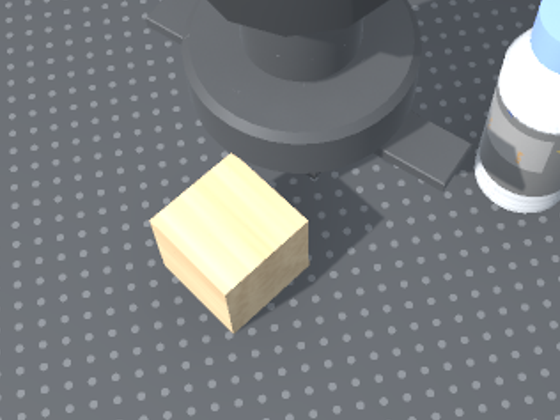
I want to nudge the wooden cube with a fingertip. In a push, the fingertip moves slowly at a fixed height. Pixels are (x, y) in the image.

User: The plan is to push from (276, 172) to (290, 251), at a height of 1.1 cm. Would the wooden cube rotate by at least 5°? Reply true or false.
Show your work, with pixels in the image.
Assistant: In the image, it goes mostly down.
The center of mass is at (232, 244). Projected to the push's height, it's at (234, 254).
The push's line passes right of the center of mass.
Pushing down, right of the center of mass, turns it clockwise.
Answer: true
